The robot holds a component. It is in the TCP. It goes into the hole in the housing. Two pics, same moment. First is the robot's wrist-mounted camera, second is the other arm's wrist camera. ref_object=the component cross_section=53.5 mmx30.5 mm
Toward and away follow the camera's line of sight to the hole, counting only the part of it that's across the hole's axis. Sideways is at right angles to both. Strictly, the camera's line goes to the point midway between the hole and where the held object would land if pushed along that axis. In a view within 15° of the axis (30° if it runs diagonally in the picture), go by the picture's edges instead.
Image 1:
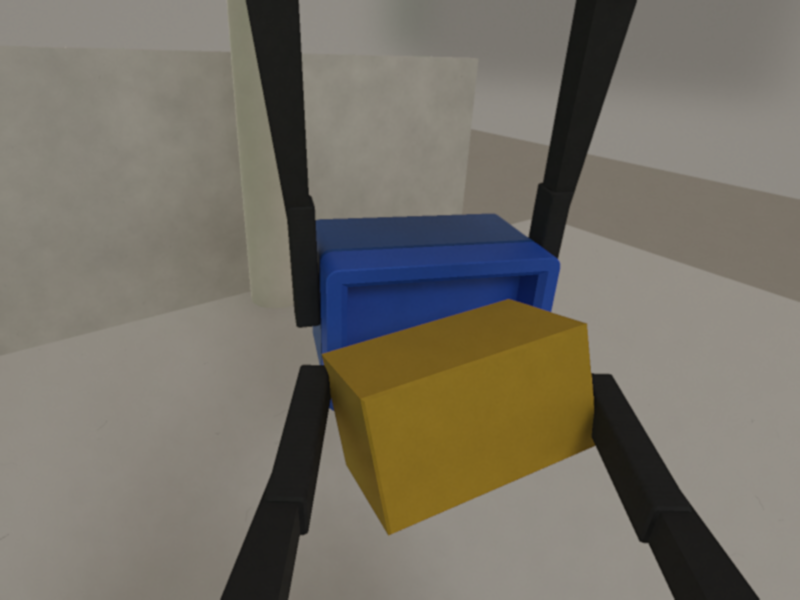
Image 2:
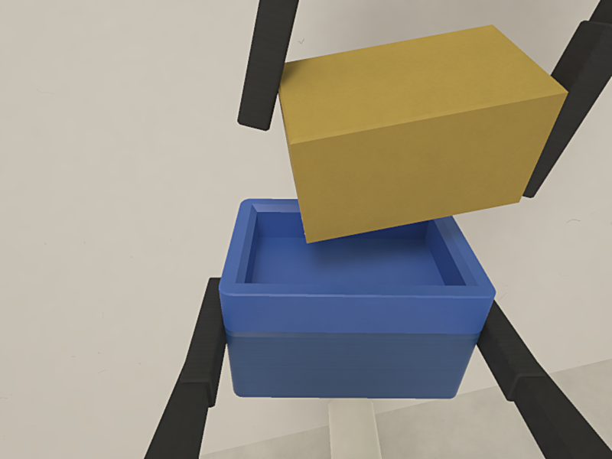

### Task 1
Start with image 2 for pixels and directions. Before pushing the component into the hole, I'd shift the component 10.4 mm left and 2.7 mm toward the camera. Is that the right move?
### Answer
No. Swing the component's rear end 4° right and 17° away from the camera, pivoting on its leading end. Roll it 8° clockwise, as seen from its rear end. Then make that move, and push it straight in.

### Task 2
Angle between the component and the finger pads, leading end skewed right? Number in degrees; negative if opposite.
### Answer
21

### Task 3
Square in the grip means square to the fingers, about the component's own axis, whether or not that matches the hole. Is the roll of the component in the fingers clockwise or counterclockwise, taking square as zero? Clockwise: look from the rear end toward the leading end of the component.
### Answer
counterclockwise

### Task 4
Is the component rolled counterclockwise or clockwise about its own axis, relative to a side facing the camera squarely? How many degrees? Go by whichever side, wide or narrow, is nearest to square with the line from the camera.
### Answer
21° counterclockwise
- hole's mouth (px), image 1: (444, 336)
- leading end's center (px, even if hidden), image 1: (429, 378)
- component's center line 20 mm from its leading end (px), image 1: (466, 405)
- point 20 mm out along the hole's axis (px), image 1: (468, 374)
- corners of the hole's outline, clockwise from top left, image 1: (348, 290), (541, 276), (523, 374), (347, 395)
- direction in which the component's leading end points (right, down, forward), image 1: [-0.37, -0.17, 0.91]
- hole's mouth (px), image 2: (349, 239)
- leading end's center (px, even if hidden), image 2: (394, 182)
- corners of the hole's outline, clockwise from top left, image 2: (256, 206), (431, 209), (468, 280), (243, 278)
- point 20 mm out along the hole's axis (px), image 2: (355, 179)
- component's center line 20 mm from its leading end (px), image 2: (400, 121)
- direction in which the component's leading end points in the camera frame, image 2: [0.11, 0.64, 0.76]
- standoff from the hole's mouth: 18.8 mm
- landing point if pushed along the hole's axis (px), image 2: (385, 238)
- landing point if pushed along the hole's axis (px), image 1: (410, 341)
